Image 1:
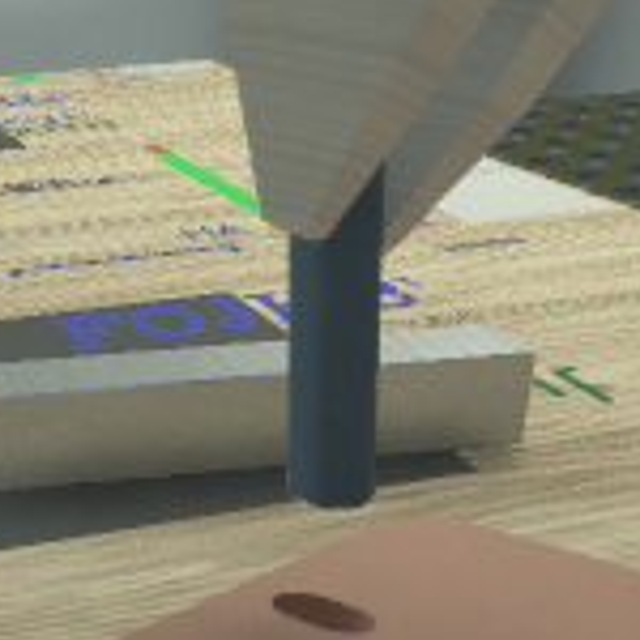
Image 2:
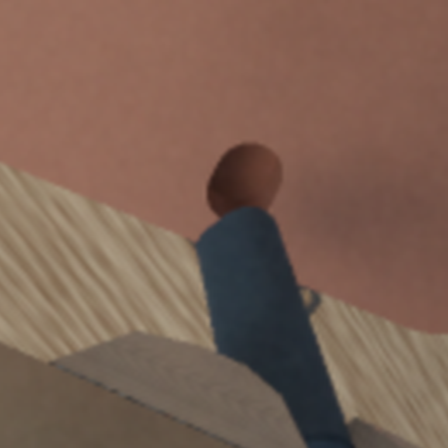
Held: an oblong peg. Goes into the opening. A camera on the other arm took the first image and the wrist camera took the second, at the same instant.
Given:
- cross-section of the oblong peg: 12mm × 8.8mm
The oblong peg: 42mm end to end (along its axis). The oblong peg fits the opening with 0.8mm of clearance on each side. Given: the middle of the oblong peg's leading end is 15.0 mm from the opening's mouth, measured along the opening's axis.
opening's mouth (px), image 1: x=323, y=612
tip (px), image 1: x=329, y=494
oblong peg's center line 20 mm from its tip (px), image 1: x=332, y=340
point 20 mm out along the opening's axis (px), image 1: x=353, y=463
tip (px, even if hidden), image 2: x=236, y=238
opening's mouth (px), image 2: x=244, y=184
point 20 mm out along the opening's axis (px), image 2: x=252, y=240
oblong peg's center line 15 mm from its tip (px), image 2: x=255, y=306
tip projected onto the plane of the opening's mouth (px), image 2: x=232, y=196
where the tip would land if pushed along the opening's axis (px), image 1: x=308, y=604
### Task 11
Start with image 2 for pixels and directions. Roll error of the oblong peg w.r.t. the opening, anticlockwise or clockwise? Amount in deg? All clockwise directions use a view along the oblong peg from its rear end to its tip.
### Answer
29° clockwise
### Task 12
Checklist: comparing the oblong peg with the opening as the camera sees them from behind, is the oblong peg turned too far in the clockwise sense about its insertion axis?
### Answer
Yes
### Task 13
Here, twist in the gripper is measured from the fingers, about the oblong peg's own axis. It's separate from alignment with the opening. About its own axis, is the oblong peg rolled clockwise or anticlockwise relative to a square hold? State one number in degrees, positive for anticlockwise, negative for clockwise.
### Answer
-30
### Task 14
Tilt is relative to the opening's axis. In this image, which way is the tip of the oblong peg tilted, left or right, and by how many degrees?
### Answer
Left, 5 degrees
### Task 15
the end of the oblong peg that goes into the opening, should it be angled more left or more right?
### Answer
right
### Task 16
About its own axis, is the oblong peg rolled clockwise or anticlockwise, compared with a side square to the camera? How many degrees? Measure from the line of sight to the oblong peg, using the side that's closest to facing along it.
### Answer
22° anticlockwise
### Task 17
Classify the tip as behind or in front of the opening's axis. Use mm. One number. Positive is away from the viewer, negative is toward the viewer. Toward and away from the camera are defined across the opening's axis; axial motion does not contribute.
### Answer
1.7
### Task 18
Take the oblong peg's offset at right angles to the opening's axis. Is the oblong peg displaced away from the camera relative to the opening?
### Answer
Yes
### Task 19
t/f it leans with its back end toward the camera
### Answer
false
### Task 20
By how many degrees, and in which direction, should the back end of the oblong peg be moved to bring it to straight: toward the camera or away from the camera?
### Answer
10°, toward the camera
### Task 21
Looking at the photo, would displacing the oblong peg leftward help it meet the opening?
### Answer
No
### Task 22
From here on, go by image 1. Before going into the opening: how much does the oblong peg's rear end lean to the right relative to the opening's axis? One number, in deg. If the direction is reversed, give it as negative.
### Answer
-9
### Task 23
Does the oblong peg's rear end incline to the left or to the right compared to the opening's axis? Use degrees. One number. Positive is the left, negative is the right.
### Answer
9
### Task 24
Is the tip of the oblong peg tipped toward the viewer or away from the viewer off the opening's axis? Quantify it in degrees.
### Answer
7° away
